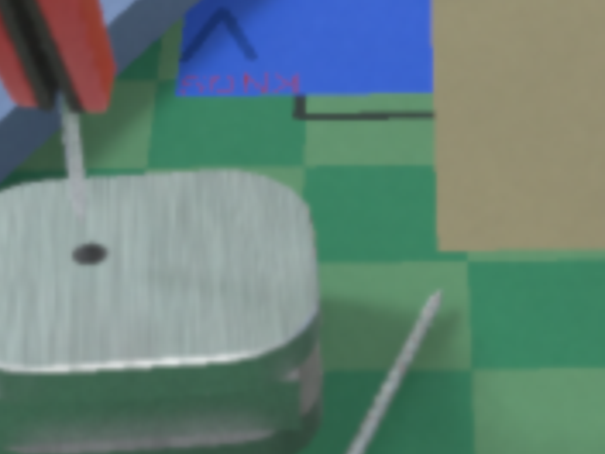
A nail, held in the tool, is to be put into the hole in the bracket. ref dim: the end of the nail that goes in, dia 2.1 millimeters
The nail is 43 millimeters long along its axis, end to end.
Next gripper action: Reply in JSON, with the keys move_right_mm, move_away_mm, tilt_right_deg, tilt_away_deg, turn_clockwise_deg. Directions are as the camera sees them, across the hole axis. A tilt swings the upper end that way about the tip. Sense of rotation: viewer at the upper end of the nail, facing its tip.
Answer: {"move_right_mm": 0.6, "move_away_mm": 1.9, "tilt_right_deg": 0, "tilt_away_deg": 0, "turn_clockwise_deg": 0}
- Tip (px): (82, 224)
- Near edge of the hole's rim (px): (91, 265)
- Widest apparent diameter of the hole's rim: 36 px
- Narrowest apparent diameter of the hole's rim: 22 px
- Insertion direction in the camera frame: [0.04, 0.71, 0.71]
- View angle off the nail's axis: 54 degrees
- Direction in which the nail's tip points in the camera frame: [0.04, 0.71, 0.71]
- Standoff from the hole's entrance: 6.5 mm
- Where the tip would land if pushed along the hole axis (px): (86, 263)
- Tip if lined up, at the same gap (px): (85, 214)
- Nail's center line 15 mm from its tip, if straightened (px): (70, 129)
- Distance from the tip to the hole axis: 2.0 mm
